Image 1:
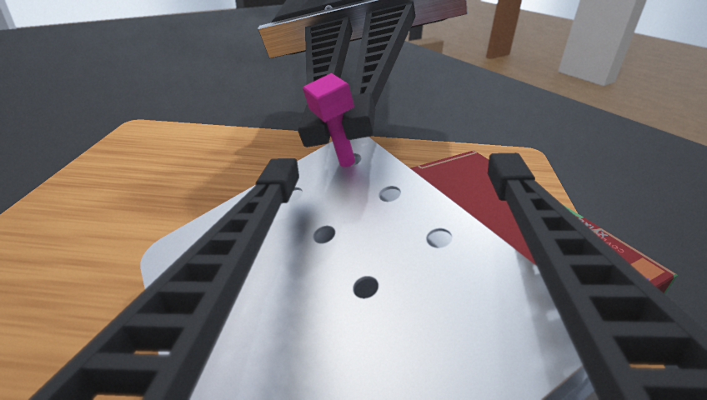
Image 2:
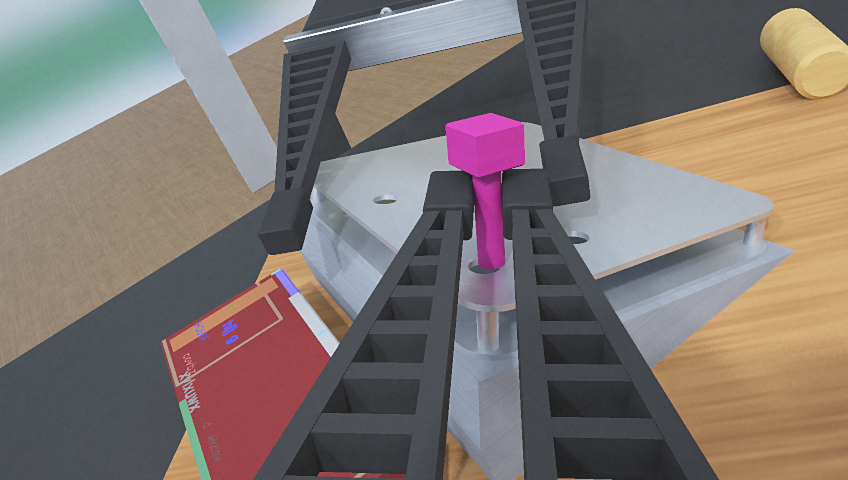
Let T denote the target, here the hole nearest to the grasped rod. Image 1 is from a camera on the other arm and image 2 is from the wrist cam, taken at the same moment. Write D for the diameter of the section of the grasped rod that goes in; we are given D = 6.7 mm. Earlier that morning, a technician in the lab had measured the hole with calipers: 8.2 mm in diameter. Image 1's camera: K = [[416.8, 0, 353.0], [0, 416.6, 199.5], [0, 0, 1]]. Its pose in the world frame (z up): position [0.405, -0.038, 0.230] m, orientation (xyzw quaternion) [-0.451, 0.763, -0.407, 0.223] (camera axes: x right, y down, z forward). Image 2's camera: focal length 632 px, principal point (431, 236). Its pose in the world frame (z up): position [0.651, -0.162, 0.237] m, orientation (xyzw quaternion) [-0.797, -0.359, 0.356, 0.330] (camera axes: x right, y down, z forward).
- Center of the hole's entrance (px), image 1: (351, 159)
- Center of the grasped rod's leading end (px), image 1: (347, 161)
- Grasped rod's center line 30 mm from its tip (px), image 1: (328, 98)
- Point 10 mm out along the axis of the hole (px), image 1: (345, 140)
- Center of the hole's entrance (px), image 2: (484, 266)
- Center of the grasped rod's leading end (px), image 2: (491, 262)
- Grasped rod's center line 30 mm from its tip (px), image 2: (485, 145)
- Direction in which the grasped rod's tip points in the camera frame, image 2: [0.09, 0.90, 0.43]
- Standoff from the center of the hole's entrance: 0.3 mm
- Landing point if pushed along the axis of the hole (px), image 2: (491, 263)
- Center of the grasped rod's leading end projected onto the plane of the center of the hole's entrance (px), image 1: (347, 162)

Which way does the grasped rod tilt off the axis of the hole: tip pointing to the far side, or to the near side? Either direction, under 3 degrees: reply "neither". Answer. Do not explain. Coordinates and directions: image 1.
neither

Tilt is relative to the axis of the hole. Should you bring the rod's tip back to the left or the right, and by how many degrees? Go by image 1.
The right, 2°

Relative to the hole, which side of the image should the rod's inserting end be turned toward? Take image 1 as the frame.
Right

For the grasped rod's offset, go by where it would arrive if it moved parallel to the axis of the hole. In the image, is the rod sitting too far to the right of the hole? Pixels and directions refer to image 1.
No
